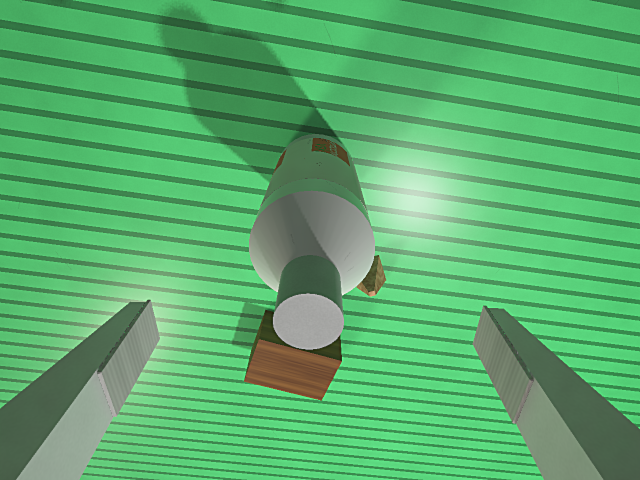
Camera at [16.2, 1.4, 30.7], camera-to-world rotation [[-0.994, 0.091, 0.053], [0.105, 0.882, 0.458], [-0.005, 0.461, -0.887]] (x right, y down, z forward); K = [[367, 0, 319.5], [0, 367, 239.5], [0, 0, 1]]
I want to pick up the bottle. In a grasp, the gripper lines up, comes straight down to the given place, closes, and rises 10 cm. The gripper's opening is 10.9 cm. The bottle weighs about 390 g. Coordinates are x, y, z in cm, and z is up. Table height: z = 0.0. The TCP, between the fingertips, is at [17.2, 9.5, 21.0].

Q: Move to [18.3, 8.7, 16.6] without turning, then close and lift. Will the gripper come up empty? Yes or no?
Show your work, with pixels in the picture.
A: Open fingertips: [166, 239] and [416, 244]
Their height above the table: 16.6 cm
Way in: clear.
The fingers overlap it by 2.9 cm from their tips.
They only catch its edge, so the first finger pushes it aside.
Answer: Yes

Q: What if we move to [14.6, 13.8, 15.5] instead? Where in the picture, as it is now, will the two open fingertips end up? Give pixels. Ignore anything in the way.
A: [272, 311] and [480, 314]

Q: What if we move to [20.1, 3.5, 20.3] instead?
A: [2, 143] and [385, 150]

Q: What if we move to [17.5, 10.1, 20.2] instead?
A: [162, 317] and [460, 323]

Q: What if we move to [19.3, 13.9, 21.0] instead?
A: [139, 409] and [414, 413]
